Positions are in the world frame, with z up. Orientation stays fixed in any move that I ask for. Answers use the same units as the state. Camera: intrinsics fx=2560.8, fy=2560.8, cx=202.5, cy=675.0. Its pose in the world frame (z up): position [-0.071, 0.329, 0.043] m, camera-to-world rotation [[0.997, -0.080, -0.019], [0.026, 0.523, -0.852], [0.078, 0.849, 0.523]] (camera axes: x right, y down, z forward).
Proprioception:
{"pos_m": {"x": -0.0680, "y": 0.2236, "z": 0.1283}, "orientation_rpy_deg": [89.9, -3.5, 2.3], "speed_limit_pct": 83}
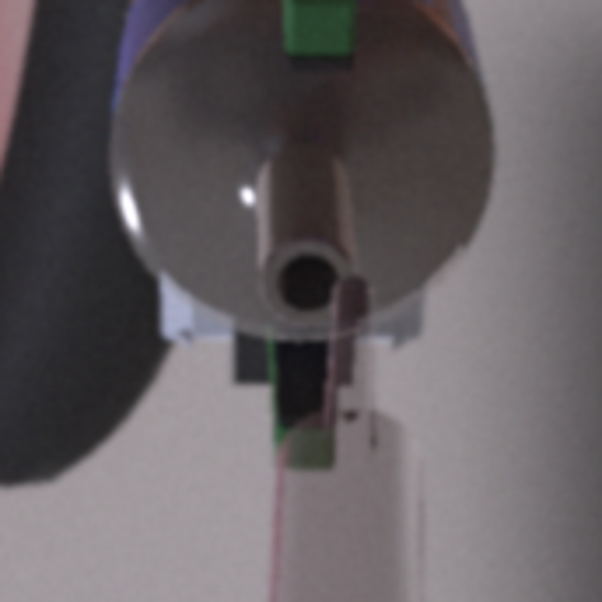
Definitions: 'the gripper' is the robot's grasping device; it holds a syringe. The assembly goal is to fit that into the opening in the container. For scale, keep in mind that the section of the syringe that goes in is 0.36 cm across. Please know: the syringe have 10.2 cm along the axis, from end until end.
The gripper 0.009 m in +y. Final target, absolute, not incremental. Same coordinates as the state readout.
{"x": -0.0680, "y": 0.2326, "z": 0.1283}
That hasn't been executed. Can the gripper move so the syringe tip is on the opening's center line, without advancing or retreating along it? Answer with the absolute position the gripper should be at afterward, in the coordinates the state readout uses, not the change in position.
{"x": -0.0714, "y": 0.2235, "z": 0.1361}
